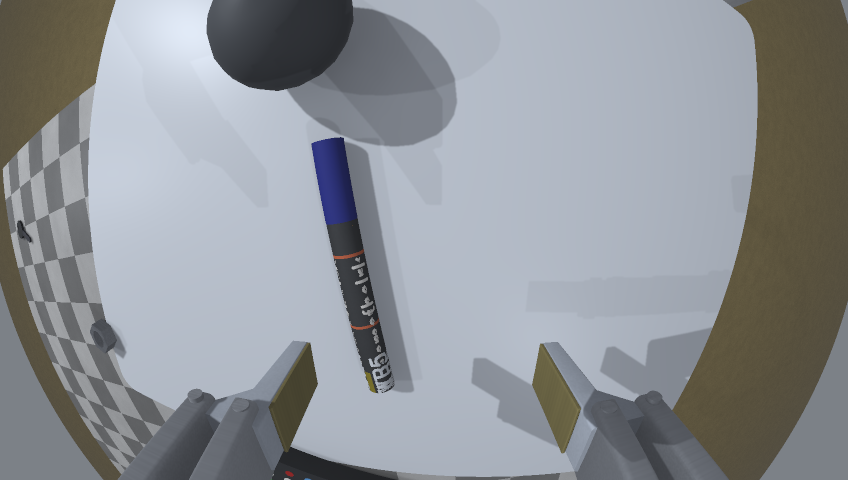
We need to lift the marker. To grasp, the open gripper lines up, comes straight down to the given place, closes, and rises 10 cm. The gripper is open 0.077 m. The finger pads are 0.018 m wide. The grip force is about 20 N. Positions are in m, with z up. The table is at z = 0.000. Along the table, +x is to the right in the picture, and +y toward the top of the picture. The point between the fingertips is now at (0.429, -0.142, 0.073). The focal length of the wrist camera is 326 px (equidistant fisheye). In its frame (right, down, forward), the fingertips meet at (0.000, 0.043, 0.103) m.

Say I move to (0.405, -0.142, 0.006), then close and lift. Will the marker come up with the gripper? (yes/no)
yes

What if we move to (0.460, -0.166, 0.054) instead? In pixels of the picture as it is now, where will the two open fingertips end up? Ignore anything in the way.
(405, 389) and (577, 379)

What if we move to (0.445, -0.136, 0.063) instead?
(362, 339) and (569, 335)
